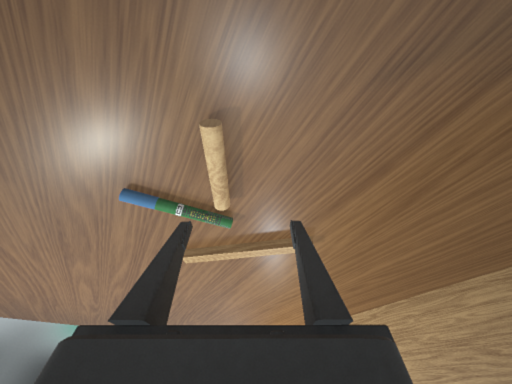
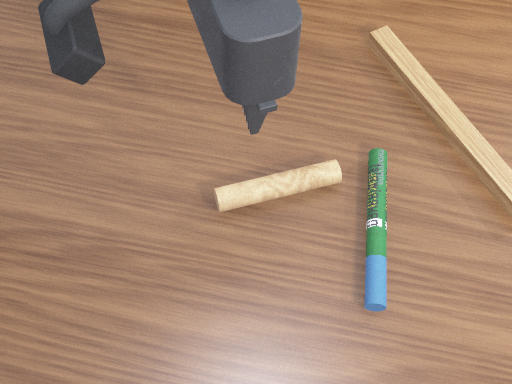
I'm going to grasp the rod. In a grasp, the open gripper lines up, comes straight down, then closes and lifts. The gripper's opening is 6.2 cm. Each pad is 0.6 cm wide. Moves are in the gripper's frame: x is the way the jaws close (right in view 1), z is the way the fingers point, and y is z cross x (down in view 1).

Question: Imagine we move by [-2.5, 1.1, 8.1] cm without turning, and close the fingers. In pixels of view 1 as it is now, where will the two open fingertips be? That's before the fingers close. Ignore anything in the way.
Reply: [191, 165] and [253, 164]

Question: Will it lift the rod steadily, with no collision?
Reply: No
